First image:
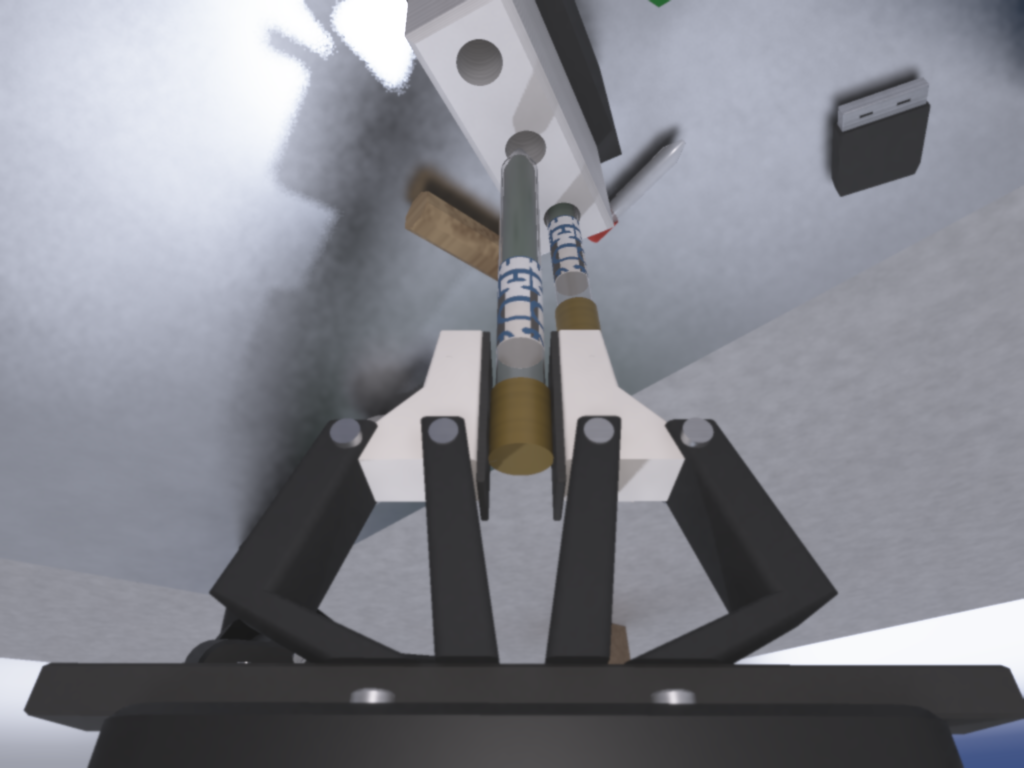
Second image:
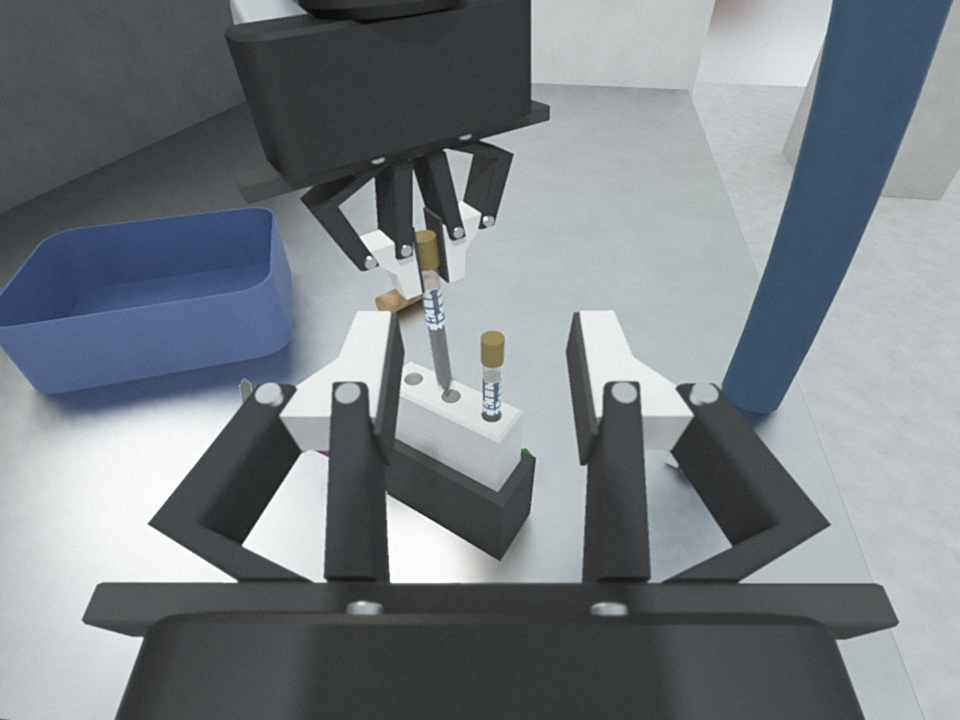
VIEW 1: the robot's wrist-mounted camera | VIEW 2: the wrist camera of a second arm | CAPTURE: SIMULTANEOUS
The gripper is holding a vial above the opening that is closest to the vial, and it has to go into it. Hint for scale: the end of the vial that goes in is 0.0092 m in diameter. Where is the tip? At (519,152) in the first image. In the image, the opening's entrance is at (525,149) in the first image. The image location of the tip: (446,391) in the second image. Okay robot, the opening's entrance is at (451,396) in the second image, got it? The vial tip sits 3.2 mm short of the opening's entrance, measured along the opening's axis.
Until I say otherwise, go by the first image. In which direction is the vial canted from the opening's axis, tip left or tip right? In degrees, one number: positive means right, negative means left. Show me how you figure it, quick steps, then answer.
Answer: Tip at (519,152)
50 mm back along its center line: (520,290)
If it were straight, that would be at (532,294)
The difference has a component of 12.3 px left
At about 4.8 px/mm, that's 12.3 / 4.8 = 2.6 mm
Its back end leans asin(2.6 / 50) = 3° that way, so its tip points right
So: 3

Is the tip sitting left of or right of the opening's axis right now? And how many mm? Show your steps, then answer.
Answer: Tip at (519,152), opening at (525,149)
Gap along the axis ≈ 3.2 mm
Pushed straight in, it lands at (518,144)
Its miss has a component of 6.5 px left
Scale that way ≈ 3.85 px/mm
Offset = 6.5 / 3.85 = 1.7 mm
So: Left, 1.7 mm

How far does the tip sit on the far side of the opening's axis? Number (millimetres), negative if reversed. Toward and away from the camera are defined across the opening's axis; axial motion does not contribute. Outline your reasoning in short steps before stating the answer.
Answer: The first image: tip at (519,152), opening at (525,149)
The second image: tip at (446,391), opening at (451,396)
Let g be the gap along the axis, d the offset away from the first image's camera, and s the offset to the right in the first image
s ≈ -1.7 mm
In the first image it looks 0.4 mm out along the axis: 0.56 g + 0.83 d + 0.01 s = 0.4
In the second image it looks 2.6 mm out along the axis: 0.71 g - 0.59 d + 0.38 s = 2.6
Solving: g = 3.2 mm, d = -1.7 mm
So: -1.7
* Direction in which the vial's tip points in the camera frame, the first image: [0.00, -0.80, 0.60]
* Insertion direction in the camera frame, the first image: [-0.05, -0.81, 0.58]
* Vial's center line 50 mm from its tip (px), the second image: (434,315)
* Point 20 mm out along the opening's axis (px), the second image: (449,368)
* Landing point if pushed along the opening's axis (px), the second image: (446,395)

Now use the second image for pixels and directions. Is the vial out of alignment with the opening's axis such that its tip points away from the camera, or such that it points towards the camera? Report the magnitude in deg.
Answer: 0 deg

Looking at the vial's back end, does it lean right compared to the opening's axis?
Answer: No

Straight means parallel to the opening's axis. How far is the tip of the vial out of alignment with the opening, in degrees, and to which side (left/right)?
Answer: 3 degrees, right
